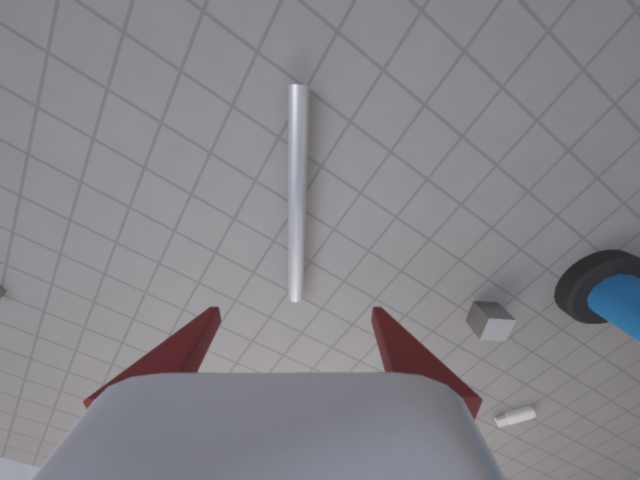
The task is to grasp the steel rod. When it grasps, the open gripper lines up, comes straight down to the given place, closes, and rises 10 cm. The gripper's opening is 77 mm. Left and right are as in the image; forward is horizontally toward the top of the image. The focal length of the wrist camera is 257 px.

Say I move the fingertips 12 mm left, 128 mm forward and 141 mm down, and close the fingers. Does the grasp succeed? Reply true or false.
false

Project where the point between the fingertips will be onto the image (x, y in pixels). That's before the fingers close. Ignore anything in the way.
[287, 70]

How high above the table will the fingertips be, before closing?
4 mm

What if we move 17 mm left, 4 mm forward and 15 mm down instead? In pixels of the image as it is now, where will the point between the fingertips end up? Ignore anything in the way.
[266, 289]

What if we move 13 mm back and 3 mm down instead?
[297, 329]

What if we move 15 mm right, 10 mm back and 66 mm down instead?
[323, 266]

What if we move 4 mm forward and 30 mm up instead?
[290, 355]
